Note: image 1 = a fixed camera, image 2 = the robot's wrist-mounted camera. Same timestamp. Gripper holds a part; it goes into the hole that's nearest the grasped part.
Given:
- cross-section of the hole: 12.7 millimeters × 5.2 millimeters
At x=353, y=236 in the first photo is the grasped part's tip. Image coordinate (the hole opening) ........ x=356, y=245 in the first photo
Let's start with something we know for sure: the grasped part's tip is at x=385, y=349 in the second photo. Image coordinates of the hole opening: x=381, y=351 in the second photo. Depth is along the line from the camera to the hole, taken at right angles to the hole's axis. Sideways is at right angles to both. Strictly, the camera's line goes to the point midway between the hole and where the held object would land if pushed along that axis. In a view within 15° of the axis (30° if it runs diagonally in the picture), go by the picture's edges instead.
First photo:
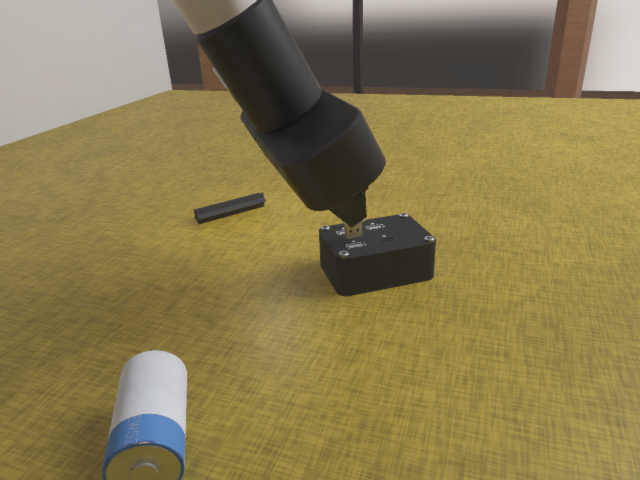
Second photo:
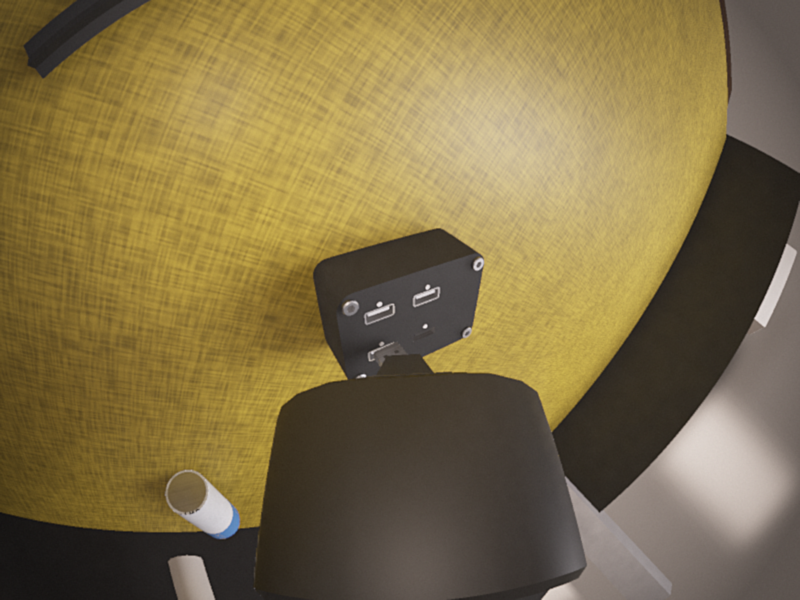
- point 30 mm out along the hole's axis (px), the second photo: x=416, y=397
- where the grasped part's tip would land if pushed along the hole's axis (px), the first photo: x=353, y=241
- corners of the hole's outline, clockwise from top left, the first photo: x=346, y=244, x=363, y=242, x=365, y=245, x=348, y=248
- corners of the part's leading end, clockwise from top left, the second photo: x=372, y=351, x=397, y=341, x=397, y=348, x=374, y=358
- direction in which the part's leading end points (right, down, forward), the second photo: [-0.50, -0.50, 0.71]
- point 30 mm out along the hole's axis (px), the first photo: x=355, y=205
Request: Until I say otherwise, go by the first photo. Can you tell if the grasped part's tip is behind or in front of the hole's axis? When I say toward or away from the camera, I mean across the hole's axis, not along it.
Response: behind
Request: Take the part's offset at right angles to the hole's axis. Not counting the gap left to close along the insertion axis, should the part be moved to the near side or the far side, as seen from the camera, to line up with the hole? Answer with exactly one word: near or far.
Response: near
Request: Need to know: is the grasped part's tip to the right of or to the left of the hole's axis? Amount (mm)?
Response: 1.7 mm left
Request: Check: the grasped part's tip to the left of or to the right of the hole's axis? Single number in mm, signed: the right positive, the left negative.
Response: -1.7
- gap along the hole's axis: 4.1 mm
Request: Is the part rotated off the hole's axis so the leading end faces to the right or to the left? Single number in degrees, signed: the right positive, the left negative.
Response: 1
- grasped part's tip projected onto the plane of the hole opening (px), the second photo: x=381, y=344
